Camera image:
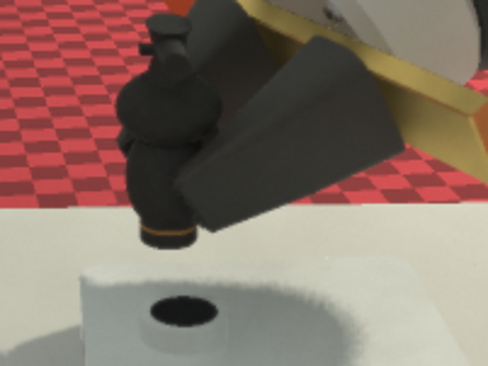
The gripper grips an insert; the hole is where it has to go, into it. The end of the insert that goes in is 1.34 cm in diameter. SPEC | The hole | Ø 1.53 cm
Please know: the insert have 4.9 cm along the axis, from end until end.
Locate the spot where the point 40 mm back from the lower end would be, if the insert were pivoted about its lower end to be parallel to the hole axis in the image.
[168, 65]
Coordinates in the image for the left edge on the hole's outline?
[149, 310]
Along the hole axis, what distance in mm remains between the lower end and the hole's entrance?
11 mm
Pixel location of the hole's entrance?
[184, 311]
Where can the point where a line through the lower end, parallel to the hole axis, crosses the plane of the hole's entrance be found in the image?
[168, 281]
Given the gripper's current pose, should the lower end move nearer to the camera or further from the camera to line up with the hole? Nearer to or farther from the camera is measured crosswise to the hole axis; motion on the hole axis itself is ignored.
Nearer
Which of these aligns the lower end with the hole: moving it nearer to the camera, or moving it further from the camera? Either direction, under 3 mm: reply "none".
Nearer
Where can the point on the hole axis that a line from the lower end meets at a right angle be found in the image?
[184, 267]
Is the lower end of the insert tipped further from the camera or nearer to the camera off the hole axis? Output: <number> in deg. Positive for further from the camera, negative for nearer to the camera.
0
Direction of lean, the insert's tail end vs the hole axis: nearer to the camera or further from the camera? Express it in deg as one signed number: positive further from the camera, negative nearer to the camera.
0
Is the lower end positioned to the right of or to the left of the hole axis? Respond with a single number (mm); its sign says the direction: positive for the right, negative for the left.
-4
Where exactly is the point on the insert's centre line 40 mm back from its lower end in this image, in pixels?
[168, 65]
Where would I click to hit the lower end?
[168, 238]
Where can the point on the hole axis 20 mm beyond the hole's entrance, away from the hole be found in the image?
[184, 228]
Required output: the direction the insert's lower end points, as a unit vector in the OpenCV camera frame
[-0.03, 0.85, 0.53]
